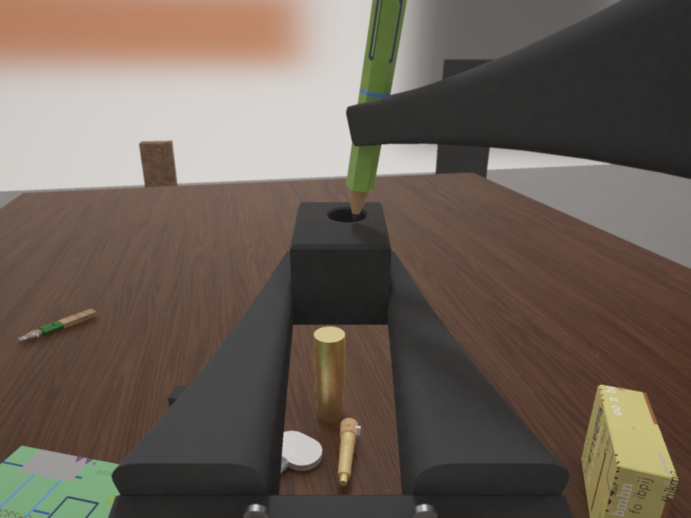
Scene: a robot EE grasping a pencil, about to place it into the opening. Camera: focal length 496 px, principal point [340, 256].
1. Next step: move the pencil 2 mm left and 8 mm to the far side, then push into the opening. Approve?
No. Swing the pencil's rear end 7 deg left and 4 deg to the far side, pivoting on its leading end. Then make that move, and guide it straight in.
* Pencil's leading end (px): [354, 220]
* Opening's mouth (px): [347, 214]
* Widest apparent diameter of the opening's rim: 38 px
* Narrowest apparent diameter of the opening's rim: 14 px
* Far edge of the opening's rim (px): [347, 207]
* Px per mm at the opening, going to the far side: 1.1
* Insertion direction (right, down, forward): [0.00, 0.89, 0.45]
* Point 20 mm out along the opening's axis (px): [347, 157]
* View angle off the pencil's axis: 63 deg
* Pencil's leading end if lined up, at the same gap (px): [347, 211]
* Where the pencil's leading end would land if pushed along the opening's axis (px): [354, 223]
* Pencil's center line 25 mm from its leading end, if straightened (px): [355, 145]
